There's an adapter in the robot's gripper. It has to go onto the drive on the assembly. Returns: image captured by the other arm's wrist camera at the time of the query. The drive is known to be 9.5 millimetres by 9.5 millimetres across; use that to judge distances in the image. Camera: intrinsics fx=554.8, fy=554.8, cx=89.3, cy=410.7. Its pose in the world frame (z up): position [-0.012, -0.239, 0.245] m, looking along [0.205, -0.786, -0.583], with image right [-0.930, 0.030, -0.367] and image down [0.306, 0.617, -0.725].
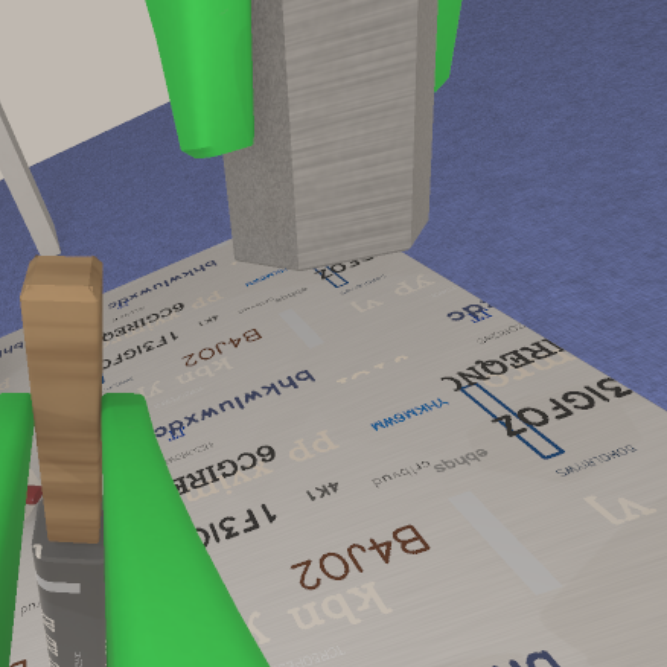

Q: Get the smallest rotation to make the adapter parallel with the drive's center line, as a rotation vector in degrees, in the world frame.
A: [-17, -12, -5]
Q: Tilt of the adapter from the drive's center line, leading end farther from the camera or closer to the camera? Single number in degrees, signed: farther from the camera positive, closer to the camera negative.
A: -15
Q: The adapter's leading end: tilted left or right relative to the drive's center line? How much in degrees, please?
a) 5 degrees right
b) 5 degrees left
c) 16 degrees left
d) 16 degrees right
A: d
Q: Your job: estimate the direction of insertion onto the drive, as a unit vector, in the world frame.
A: [0.35, -0.11, -0.93]
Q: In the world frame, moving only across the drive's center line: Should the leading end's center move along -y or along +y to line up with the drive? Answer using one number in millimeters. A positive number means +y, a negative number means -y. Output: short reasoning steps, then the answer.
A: Move right ≈ -30.5 mm, along [-0.90, 0.22, -0.37]
Move farther from the camera ≈ -4.9 mm, along [-0.25, -0.97, 0.02]
y: -30.5 × 0.22 + -4.9 × -0.97 = -2.0 mm
=> -2.0
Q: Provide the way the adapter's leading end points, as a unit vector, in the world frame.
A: [0.14, 0.19, -0.97]
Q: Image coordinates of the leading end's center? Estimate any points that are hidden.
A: (328, 242)
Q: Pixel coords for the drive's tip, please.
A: (62, 270)
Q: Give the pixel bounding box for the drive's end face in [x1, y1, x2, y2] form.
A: [25, 253, 96, 288]
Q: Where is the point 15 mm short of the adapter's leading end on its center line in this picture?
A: (323, 97)
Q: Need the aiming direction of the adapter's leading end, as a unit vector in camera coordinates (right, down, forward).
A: [0.23, 0.87, 0.44]
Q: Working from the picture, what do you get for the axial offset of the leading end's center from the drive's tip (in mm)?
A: 3.8
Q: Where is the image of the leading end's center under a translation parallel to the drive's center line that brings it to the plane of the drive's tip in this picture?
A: (319, 272)
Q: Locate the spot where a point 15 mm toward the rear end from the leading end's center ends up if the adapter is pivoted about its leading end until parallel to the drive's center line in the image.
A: (373, 98)
